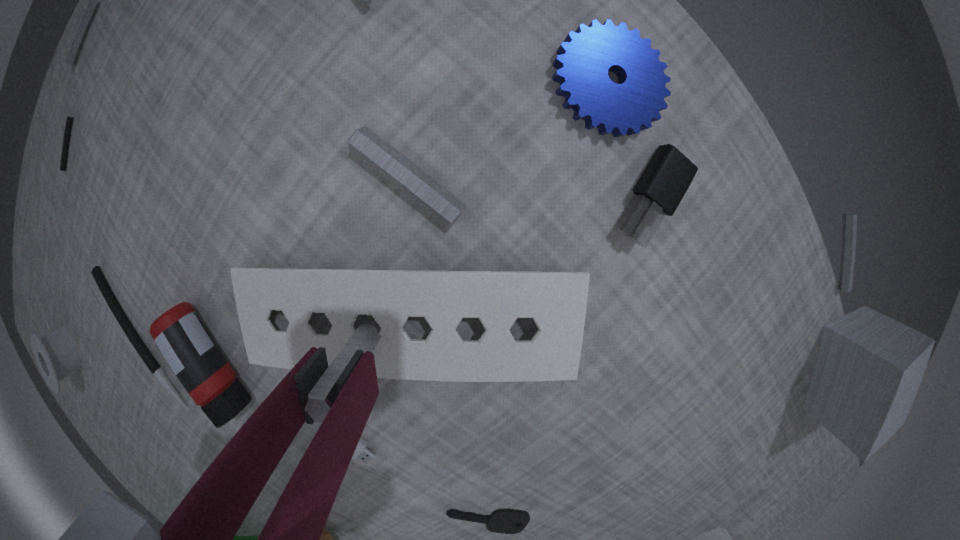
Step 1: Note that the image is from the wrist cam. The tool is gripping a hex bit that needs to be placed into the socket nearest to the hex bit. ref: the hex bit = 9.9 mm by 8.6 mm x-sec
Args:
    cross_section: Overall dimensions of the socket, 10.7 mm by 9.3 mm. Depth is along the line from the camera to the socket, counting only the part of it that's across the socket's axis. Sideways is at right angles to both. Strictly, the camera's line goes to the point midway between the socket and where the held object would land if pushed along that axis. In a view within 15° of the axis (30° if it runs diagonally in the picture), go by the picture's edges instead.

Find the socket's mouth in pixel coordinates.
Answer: [365, 327]
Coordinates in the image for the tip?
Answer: [368, 335]
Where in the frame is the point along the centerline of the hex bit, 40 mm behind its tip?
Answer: [327, 398]
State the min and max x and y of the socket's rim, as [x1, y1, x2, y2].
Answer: [352, 315, 379, 339]
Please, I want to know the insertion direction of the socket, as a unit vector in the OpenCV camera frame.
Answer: [-0.01, -0.24, 0.97]
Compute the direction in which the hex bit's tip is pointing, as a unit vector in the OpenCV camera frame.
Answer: [-0.01, -0.24, 0.97]
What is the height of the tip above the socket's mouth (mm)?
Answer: 0 mm
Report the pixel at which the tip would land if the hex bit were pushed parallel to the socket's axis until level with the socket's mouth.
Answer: [368, 334]
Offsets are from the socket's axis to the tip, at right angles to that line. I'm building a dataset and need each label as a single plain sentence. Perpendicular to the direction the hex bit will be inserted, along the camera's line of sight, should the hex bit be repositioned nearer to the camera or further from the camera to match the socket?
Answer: It should be repositioned nearer to the camera.
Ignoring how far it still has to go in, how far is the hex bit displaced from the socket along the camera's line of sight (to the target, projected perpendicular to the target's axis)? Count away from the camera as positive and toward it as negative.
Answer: +2 mm
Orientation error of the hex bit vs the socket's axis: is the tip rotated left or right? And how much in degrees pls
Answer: 0°
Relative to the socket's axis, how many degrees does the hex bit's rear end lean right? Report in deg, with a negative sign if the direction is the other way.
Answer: 0
